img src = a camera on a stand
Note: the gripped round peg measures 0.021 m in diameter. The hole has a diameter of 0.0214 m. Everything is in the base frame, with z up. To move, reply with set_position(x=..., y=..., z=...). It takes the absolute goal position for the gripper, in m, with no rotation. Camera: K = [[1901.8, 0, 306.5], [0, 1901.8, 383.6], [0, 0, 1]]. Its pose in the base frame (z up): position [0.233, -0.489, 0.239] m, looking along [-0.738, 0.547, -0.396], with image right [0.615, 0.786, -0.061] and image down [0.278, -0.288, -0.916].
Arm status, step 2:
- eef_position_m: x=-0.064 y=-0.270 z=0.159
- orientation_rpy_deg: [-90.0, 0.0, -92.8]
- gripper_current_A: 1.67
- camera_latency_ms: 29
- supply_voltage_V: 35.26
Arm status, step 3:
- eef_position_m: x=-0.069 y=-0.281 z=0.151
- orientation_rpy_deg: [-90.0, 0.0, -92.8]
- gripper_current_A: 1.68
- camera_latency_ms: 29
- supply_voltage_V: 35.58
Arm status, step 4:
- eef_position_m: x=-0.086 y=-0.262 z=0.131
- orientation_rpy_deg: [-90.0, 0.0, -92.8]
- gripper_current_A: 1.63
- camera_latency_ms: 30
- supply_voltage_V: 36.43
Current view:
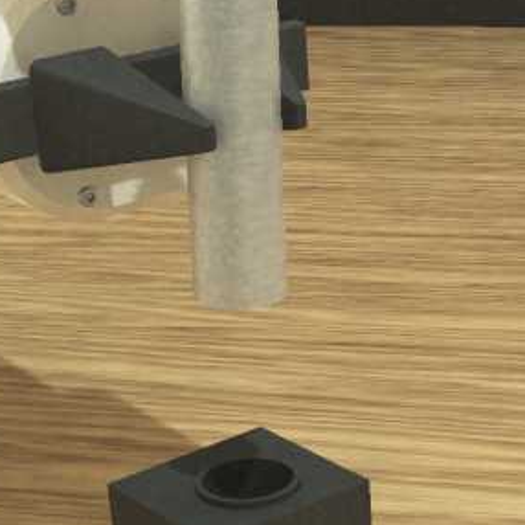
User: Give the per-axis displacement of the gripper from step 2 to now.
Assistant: x=-0.022 y=0.008 z=-0.028

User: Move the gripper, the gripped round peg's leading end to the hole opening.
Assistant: set_position(x=-0.086, y=-0.264, z=0.086)

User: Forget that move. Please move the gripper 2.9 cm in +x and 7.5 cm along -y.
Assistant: set_position(x=-0.057, y=-0.337, z=0.131)
